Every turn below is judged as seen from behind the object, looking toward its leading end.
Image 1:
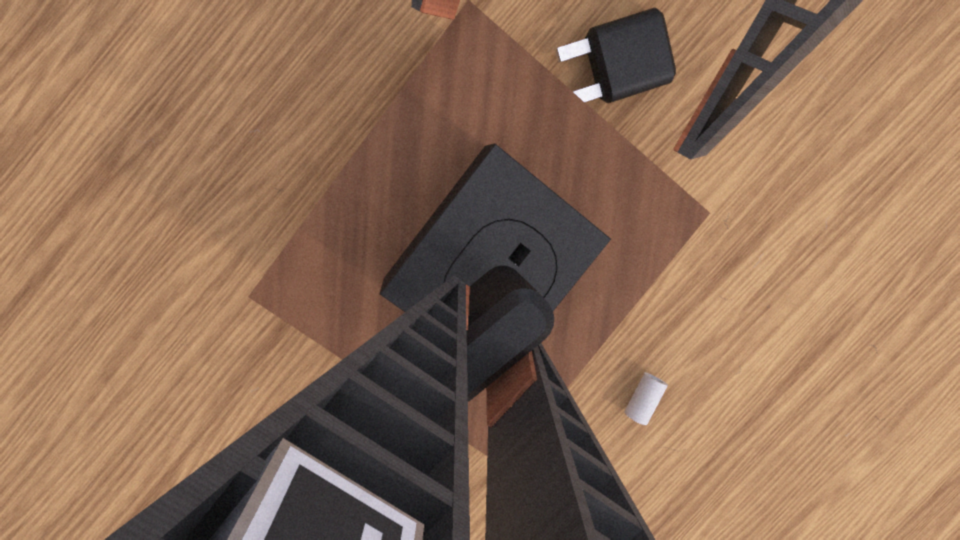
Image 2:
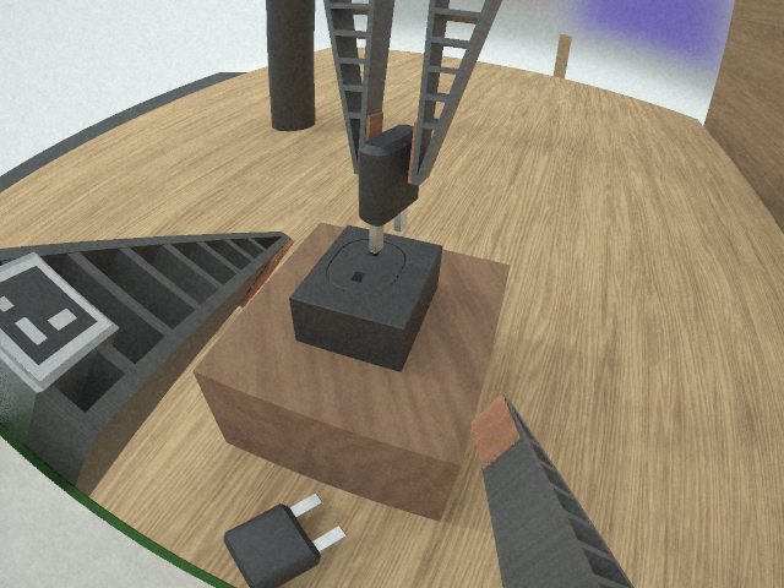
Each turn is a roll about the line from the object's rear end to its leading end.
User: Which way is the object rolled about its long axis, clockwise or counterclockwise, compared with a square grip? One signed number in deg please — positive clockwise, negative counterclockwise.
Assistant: +13
